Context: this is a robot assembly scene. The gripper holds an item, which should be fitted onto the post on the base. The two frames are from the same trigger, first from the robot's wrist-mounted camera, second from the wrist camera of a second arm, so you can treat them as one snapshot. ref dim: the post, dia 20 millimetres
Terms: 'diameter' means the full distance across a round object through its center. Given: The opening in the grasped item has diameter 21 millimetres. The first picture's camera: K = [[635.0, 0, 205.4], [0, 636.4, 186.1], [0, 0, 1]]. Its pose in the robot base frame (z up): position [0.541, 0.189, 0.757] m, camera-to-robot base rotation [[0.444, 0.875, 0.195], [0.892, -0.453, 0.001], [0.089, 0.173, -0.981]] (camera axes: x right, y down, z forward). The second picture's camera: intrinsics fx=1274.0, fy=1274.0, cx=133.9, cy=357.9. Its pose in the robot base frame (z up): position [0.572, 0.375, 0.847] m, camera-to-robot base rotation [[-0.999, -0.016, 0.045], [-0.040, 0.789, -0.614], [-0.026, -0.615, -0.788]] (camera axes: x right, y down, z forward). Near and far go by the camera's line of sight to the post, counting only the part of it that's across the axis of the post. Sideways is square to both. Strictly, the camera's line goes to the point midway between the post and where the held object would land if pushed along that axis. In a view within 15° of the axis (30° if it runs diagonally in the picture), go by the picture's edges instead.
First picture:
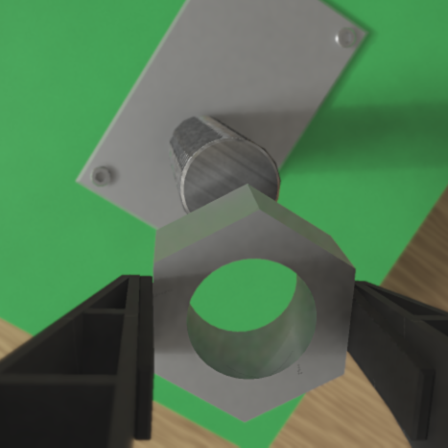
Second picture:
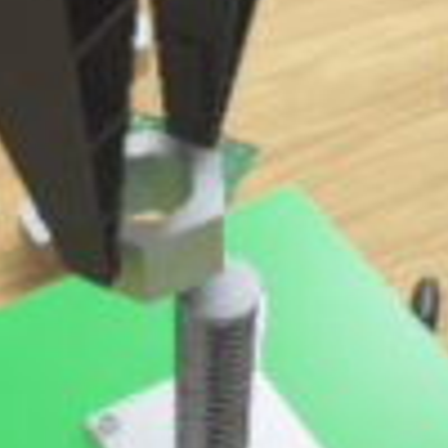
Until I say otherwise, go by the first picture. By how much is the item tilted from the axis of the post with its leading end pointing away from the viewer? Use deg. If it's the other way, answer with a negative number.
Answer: -2
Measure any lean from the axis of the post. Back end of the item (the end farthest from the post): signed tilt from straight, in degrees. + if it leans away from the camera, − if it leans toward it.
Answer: 2°
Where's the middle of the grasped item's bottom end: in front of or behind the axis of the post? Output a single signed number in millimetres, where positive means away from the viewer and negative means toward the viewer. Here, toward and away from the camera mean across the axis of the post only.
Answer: 14.8
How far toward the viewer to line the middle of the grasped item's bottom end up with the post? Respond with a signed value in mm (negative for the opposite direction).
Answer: 14.8
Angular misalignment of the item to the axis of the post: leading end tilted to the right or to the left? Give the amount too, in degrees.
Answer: right, 4°
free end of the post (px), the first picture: (230, 188)
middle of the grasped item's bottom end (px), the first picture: (240, 279)
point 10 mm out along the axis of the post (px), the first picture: (238, 198)
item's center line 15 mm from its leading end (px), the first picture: (250, 315)
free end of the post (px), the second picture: (218, 286)
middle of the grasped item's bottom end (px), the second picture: (150, 245)
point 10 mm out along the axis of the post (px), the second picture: (220, 254)
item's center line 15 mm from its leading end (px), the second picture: (145, 193)
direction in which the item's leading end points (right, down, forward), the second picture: [0.07, 0.67, 0.74]
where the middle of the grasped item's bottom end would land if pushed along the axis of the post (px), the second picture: (150, 264)
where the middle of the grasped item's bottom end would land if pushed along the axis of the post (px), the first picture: (236, 270)
